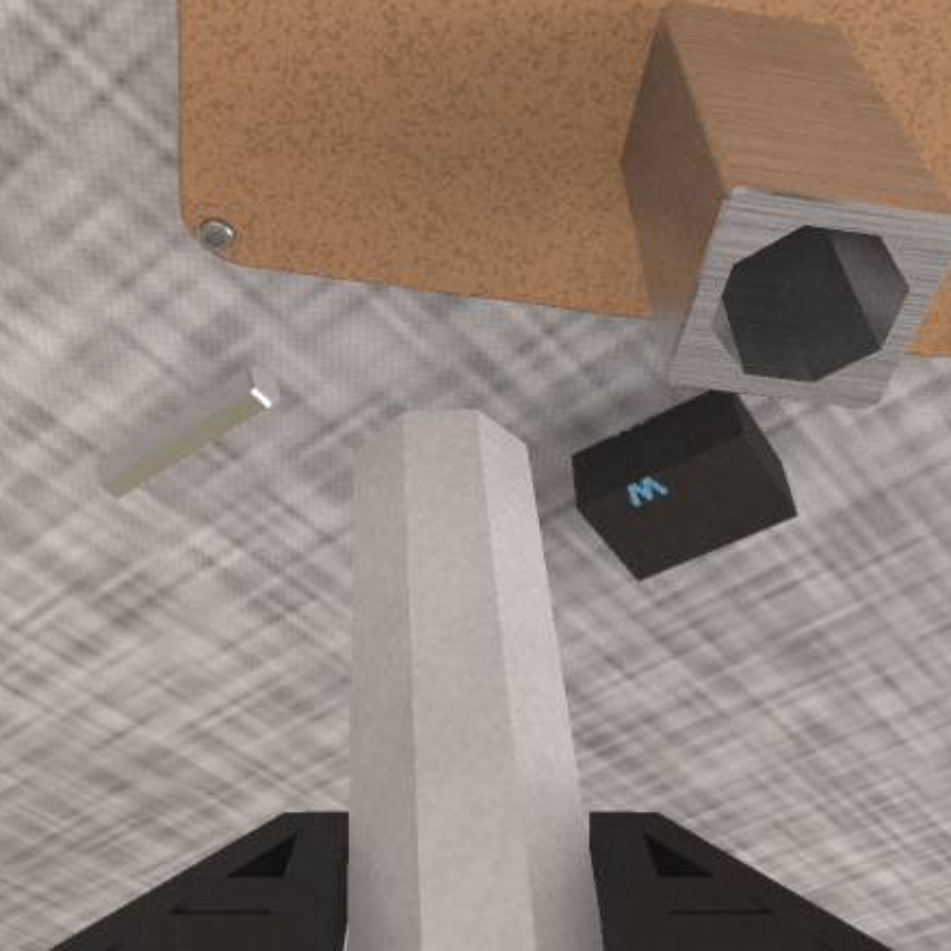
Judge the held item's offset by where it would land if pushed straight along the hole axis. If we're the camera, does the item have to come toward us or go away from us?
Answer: toward us

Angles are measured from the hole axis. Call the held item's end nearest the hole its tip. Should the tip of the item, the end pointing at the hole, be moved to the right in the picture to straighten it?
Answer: Yes

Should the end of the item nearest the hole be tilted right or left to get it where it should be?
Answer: right

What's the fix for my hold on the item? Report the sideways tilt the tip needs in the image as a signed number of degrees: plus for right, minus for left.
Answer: 4°

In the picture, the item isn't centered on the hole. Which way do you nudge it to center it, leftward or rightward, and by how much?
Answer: Rightward, 39 mm

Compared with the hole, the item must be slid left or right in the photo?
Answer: Right

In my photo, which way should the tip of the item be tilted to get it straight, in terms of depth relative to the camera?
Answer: Away from the camera
